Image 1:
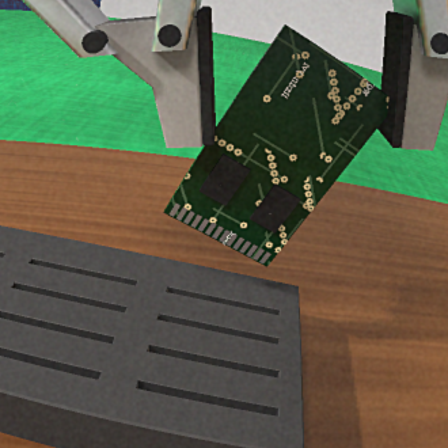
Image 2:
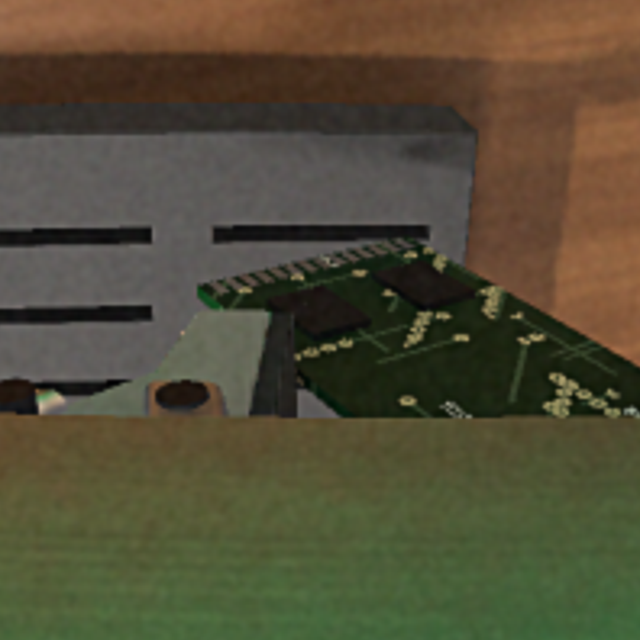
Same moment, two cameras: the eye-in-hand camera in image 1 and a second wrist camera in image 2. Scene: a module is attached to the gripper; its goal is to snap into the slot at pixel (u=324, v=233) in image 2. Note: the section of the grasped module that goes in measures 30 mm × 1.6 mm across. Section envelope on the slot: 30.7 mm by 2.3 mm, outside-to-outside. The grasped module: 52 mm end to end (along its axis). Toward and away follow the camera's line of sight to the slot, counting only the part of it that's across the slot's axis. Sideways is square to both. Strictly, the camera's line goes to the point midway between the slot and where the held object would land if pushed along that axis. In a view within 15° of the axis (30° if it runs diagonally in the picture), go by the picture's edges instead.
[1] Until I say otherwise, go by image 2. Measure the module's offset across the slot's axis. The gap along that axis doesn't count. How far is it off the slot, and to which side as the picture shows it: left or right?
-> 3.8 mm to the left
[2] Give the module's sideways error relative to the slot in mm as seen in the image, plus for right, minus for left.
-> -3.8 mm
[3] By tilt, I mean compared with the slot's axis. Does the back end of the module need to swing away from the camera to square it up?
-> No
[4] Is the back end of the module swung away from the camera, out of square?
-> Yes
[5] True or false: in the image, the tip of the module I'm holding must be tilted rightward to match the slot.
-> True
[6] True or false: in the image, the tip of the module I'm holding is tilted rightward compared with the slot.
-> False
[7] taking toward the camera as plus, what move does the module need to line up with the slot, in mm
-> -4.0 mm
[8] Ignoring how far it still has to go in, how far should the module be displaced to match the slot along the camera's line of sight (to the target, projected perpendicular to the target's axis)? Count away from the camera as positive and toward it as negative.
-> +4.0 mm
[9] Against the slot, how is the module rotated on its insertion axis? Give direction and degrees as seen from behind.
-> Anticlockwise 4°
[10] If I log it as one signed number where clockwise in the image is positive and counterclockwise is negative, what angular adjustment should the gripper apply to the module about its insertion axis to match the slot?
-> 4°
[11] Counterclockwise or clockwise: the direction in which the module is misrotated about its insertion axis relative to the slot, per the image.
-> counterclockwise
